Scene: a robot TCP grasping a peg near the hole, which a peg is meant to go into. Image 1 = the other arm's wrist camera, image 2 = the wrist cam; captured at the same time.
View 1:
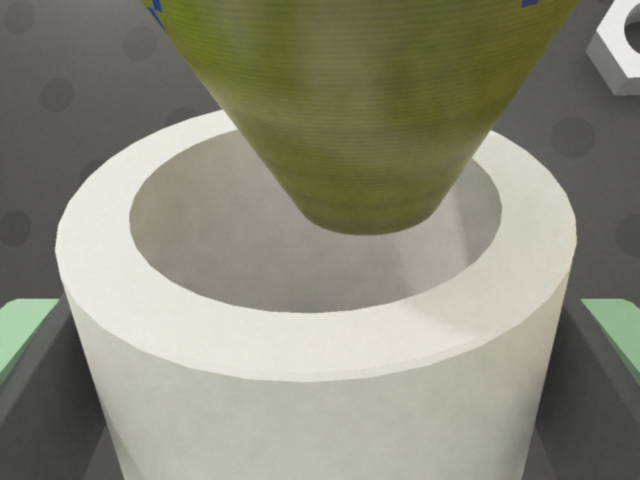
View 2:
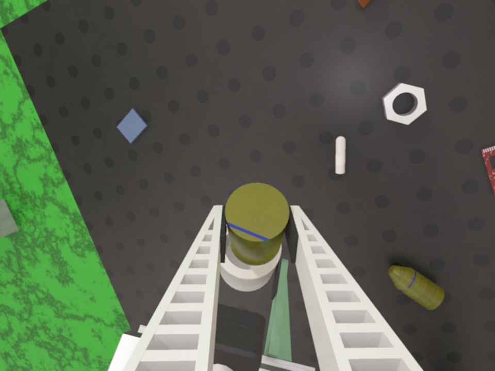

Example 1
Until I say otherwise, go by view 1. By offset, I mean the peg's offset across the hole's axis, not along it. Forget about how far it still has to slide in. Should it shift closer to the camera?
No
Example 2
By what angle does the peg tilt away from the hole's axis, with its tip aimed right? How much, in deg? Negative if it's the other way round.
2
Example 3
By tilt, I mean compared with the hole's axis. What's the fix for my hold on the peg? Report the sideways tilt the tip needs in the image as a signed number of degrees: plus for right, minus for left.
-2°
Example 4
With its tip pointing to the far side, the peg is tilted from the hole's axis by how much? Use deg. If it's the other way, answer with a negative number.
-1
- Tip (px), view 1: (368, 196)
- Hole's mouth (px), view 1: (314, 193)
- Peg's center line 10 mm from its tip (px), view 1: (365, 84)
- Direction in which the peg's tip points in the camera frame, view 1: [0.06, 0.83, 0.55]
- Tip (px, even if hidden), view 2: (254, 249)
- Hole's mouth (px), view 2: (248, 245)
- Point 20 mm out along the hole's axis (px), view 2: (249, 235)
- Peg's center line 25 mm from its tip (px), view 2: (255, 236)
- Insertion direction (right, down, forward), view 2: [-0.03, 0.46, 0.89]
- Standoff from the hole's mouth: 0.0007 m
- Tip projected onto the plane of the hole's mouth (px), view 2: (254, 249)
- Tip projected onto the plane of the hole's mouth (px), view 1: (368, 204)
